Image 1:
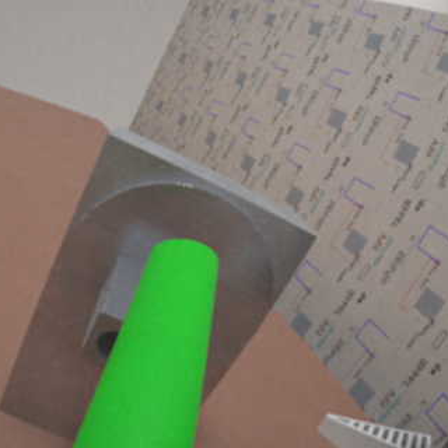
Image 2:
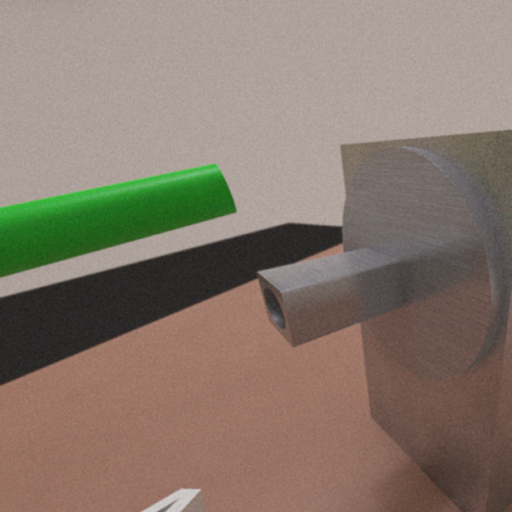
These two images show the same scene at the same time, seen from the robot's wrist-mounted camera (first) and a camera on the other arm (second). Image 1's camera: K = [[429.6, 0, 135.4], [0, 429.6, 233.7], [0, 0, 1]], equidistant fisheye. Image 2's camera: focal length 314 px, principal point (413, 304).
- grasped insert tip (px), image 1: (184, 259)
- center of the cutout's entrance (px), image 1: (126, 351)
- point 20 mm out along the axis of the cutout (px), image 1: (119, 387)
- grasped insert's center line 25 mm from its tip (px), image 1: (171, 309)
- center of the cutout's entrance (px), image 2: (274, 308)
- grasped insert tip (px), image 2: (226, 189)
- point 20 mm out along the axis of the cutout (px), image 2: (215, 325)
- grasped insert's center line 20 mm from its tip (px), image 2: (151, 207)
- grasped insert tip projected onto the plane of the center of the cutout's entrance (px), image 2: (245, 187)
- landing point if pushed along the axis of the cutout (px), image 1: (183, 252)
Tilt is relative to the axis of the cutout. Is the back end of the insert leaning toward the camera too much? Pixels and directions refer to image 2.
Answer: No
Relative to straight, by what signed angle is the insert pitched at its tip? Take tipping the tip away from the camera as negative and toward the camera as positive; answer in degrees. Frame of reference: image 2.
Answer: +6°
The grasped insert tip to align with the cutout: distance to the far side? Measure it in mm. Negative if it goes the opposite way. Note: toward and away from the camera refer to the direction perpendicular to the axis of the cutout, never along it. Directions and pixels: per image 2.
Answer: 11.2
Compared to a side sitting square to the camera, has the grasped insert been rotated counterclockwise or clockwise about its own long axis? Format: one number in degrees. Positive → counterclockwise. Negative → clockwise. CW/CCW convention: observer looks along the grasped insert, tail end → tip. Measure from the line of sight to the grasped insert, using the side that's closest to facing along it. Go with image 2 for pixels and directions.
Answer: 18
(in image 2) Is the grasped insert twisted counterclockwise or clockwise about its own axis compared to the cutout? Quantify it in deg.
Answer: counterclockwise, 23°
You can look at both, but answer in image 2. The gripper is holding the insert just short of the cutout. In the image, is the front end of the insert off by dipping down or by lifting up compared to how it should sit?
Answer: up
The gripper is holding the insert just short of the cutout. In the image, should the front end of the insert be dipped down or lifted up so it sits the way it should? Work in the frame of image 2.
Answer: down
